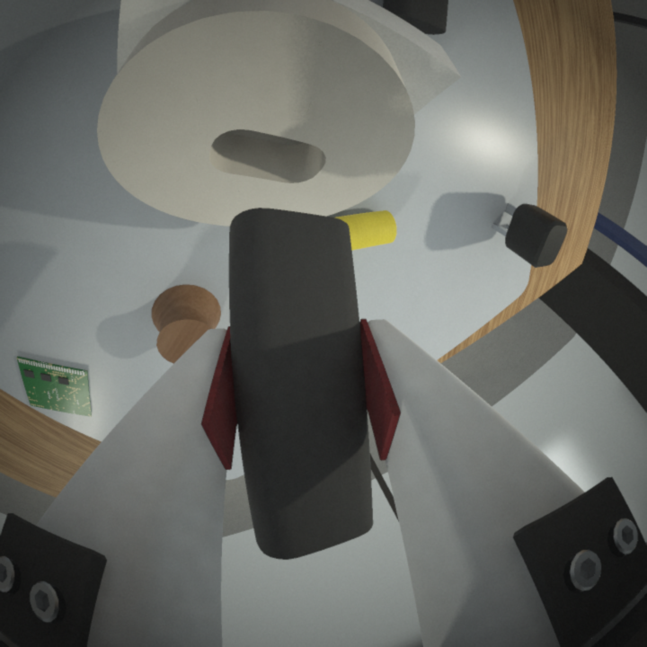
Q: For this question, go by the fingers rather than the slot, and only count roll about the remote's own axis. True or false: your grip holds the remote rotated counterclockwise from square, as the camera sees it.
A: False
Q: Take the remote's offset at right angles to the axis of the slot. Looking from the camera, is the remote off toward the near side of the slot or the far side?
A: Far side
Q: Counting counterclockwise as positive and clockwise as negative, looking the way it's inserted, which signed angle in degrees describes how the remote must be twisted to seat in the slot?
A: -1.7°
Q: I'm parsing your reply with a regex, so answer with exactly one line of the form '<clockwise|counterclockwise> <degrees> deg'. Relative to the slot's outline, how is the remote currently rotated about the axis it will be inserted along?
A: counterclockwise 1.7 deg
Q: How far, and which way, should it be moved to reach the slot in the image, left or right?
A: 6.1 mm left
